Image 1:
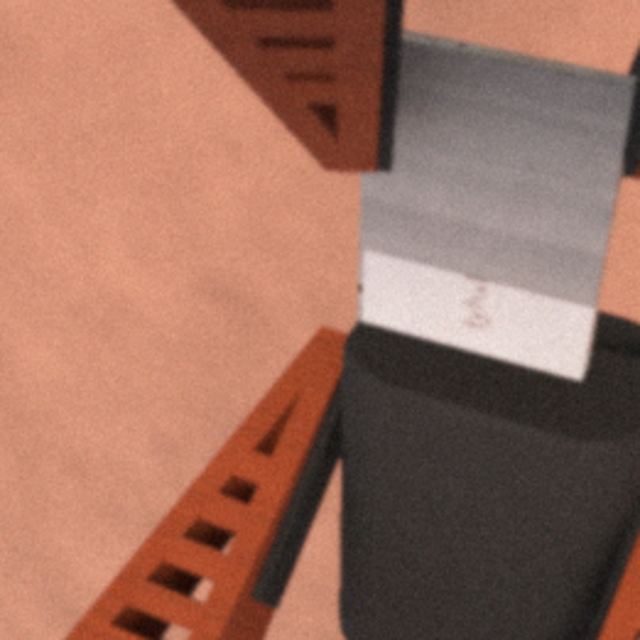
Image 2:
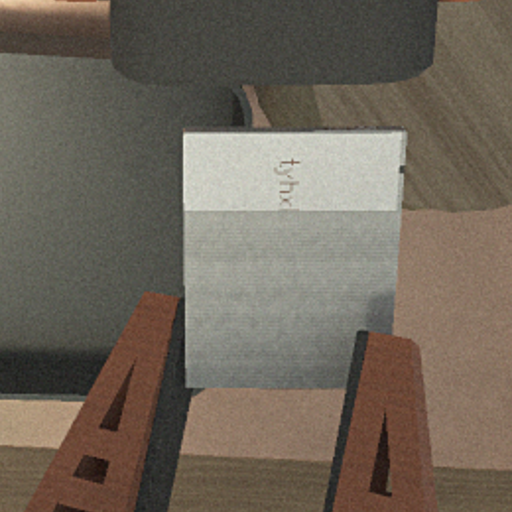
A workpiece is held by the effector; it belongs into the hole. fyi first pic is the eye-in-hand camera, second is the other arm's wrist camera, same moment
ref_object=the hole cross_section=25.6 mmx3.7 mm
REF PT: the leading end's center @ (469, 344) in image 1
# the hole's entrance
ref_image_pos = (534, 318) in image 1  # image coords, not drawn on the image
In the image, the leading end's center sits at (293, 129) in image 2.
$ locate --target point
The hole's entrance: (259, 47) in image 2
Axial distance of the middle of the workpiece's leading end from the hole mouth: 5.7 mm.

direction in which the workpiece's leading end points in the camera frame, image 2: [-0.02, -0.92, -0.39]
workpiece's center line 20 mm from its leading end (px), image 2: (288, 295)
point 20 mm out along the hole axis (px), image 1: (557, 161)
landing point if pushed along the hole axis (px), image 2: (295, 77)
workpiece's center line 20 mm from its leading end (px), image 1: (487, 175)
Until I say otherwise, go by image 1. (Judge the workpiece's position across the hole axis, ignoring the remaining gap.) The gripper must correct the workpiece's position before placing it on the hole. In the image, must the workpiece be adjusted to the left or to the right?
To the right
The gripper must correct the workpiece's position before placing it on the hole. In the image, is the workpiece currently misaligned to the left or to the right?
To the left
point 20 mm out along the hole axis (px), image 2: (256, 205)
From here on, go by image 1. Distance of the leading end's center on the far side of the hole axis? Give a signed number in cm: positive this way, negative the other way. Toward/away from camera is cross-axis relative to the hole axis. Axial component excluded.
-1.28
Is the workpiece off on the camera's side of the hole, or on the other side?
the camera's side
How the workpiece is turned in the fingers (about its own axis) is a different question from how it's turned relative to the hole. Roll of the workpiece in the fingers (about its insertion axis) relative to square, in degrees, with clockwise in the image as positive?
21°
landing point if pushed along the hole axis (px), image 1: (465, 386)
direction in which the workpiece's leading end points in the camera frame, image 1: [-0.01, 0.71, 0.71]
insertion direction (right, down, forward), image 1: [-0.01, 0.71, 0.71]
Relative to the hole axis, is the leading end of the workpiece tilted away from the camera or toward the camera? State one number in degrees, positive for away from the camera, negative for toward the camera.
0
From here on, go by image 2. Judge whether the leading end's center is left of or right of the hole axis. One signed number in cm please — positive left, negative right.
-0.41
